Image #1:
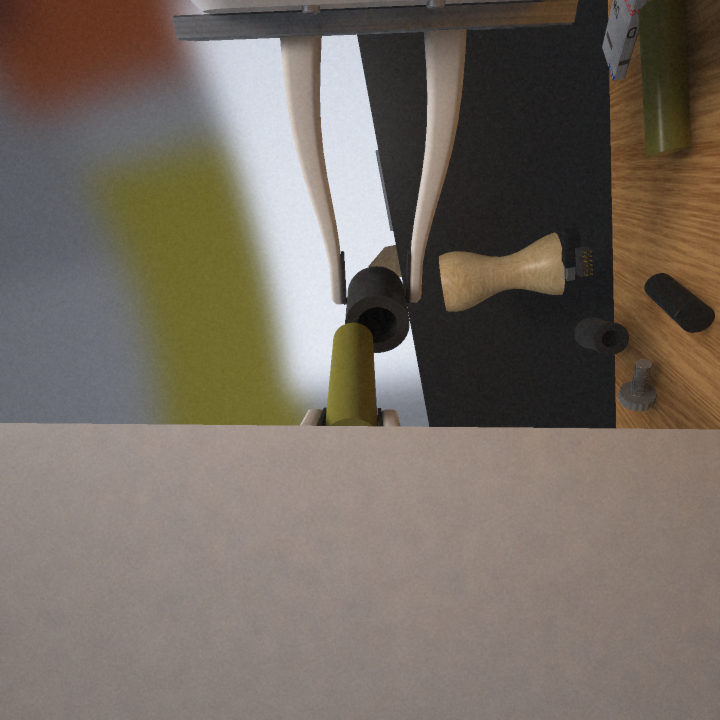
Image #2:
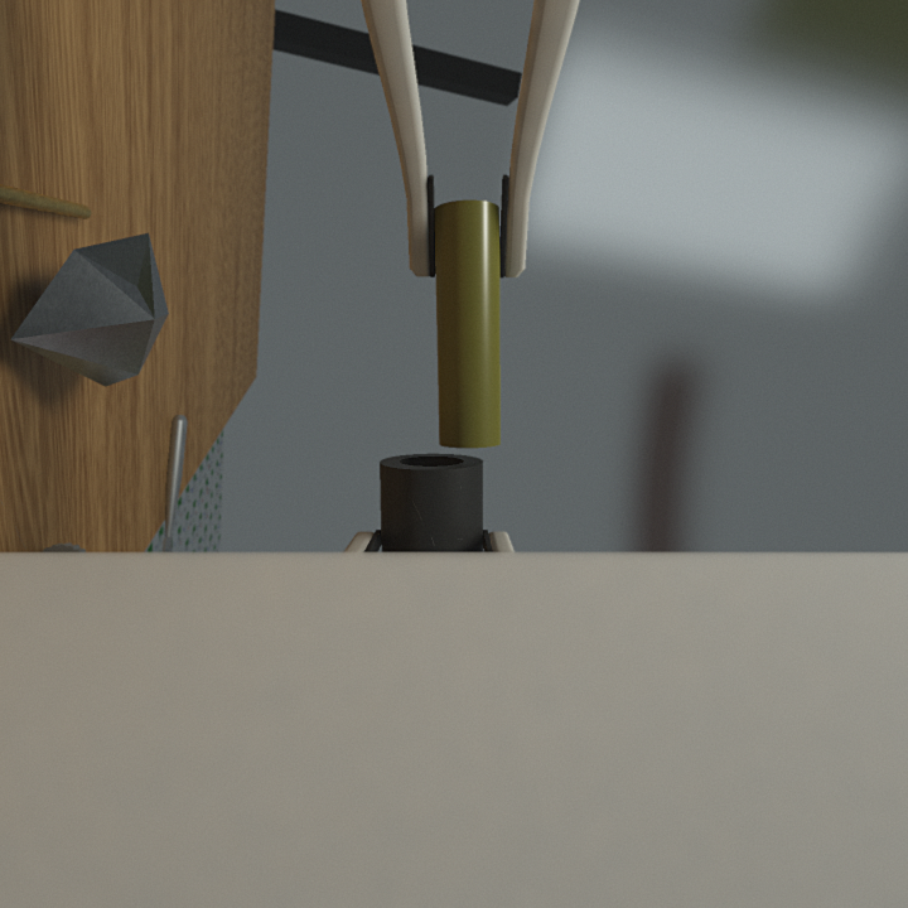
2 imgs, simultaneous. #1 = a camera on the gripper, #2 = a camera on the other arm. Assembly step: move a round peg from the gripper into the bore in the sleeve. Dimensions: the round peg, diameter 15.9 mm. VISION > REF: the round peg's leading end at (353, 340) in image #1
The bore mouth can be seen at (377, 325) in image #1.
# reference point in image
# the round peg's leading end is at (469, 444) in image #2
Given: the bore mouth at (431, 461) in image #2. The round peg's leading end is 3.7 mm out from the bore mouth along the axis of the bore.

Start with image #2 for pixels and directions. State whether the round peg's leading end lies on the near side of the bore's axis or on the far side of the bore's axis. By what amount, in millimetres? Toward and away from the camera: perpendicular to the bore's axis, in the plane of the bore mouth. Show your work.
Image #2: leading end at (469, 444), bore at (431, 461)
Image #1: leading end at (353, 340), bore at (377, 325)
Let g be the gap along the axis, d the offset away from image #2's camera, and s the offset to the right in image #2
s ≈ 9.8 mm
In image #2 it looks 4.3 mm out along the axis: 0.99 g + 0.16 d - 0.01 s = 4.3
In image #1 it looks 5.5 mm out along the axis: 0.47 g + 0.88 d - 0.02 s = 5.5
Solving: g = 3.7 mm, d = 4.5 mm
Answer: Far side, 4.5 mm

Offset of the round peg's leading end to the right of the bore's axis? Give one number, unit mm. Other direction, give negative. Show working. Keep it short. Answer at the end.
Leading end at (469, 444), bore at (431, 461)
Gap along the axis ≈ 3.7 mm
Pushed straight in, it lands at (469, 458)
Its miss has a component of 38.2 px right
Scale that way ≈ 3.92 px/mm
Offset = 38.2 / 3.92 = 9.7 mm
Answer: +9.7

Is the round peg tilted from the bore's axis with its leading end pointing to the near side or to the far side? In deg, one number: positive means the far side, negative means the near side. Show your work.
Leading end at (469, 444)
50 mm back along its center line: (467, 241)
If it were straight, that would be at (470, 241)
The difference has a component of 0.1 px to the near side
At about 0.94 px/mm, that's 0.1 / 0.94 = 0.1 mm
Its tail end leans asin(0.1 / 50) = 0° that way
Answer: 0
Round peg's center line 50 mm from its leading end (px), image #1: (351, 422)
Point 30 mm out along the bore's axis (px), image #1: (378, 367)
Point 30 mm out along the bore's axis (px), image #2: (430, 339)
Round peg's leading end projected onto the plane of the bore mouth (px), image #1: (353, 335)
